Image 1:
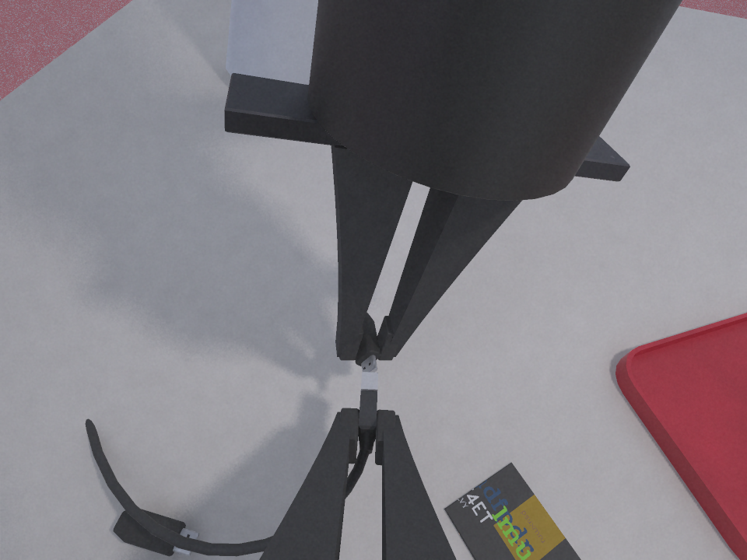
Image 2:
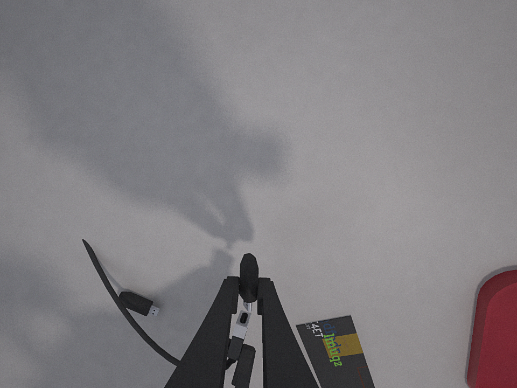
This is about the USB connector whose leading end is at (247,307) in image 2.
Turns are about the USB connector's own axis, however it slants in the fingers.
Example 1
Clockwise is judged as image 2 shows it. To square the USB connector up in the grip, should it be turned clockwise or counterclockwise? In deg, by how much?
clockwise, 28 degrees
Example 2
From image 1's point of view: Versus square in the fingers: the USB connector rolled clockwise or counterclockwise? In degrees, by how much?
clockwise, 28 degrees
